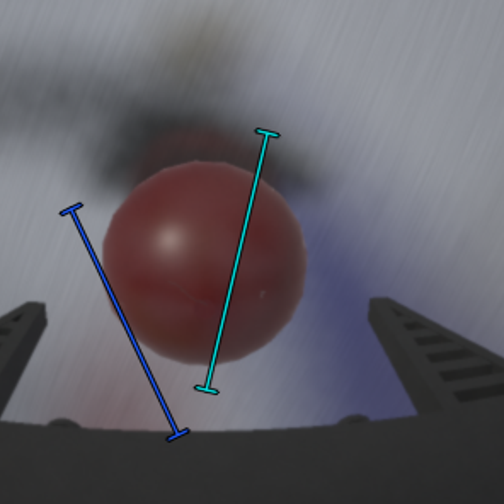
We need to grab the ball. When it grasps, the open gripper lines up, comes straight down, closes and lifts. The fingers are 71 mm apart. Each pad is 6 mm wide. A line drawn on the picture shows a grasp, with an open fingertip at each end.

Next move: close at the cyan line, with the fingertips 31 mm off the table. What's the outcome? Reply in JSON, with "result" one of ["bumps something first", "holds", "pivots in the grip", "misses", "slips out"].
{"result": "holds"}
